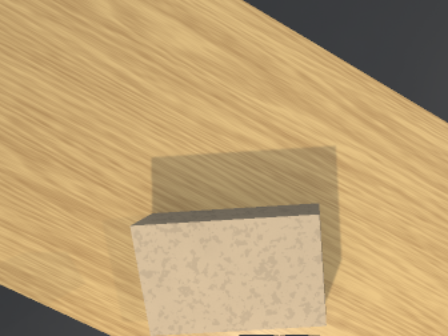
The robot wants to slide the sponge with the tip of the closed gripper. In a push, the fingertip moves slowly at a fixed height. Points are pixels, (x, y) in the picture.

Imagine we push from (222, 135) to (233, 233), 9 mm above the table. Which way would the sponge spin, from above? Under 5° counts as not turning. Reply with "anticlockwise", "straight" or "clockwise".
straight
